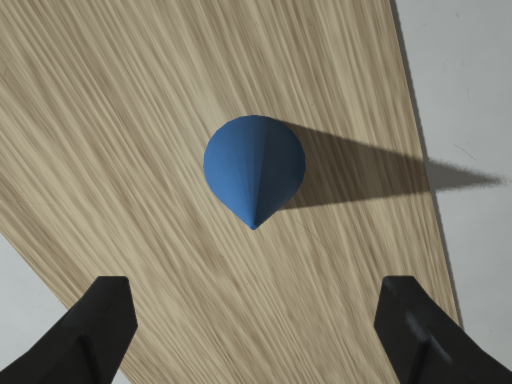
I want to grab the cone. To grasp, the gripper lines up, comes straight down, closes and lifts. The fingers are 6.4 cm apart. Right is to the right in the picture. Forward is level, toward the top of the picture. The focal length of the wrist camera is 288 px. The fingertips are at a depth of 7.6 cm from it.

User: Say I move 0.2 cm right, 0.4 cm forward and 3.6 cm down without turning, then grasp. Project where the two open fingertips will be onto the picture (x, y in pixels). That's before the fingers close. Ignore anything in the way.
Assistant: [175, 222] and [346, 222]

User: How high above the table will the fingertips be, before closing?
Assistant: 6.8 cm

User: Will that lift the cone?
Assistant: Yes

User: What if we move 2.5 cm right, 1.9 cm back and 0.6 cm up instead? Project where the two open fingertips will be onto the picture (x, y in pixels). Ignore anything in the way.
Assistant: [230, 374] and [469, 373]

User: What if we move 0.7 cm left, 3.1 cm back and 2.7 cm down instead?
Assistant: [156, 314] and [319, 313]
